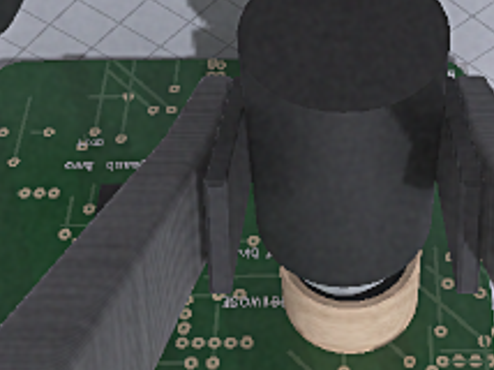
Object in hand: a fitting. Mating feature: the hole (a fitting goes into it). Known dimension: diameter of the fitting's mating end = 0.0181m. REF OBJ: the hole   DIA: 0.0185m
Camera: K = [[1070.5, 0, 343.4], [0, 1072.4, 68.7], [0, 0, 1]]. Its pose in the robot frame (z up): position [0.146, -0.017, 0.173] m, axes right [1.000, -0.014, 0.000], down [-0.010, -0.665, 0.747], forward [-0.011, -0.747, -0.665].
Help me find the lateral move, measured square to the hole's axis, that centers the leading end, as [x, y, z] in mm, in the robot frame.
[0.9, 0.0, -2.4]
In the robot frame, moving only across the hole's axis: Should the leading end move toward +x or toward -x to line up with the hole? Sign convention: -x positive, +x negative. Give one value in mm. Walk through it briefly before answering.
Move to the right ≈ 0.9 mm, along [1.00, 0.00, -0.02]
Move away from the viewer ≈ 2.4 mm, along [-0.02, 0.00, -1.00]
x: 0.9 × 1.0 + 2.4 × -0.02 = 0.9 mm
So: -0.9
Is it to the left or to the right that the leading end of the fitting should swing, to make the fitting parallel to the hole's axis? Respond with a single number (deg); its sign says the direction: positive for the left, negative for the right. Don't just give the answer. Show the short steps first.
Leading end at (343, 256)
30 mm back along its center line: (343, 129)
If it were straight, that would be at (340, 131)
The difference has a component of 3.4 px to the right
At about 7.79 px/mm, that's 3.4 / 7.79 = 0.4 mm
Its rear end leans asin(0.4 / 30) = 1° that way, so its leading end points to the left
So: -1
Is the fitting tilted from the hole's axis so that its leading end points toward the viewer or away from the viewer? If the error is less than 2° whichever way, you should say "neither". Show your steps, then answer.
If it were straight, the fitting would be seen about 32° from end-on
It's seen about 32° from end-on
Its rear end leans 32 - 32 = 0°
So: neither
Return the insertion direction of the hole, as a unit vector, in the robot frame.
[0.00, -1.00, 0.00]
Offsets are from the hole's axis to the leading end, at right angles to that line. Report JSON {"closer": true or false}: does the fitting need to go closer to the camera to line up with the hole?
{"closer": false}
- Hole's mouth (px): (349, 247)
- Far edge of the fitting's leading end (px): (343, 220)
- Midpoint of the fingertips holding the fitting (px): (343, 123)
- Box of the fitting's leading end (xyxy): [300, 220, 387, 294]
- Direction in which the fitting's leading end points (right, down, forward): [0.00, 0.67, 0.74]
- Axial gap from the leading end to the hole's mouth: 1.1 mm
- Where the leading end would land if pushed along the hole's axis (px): (343, 261)
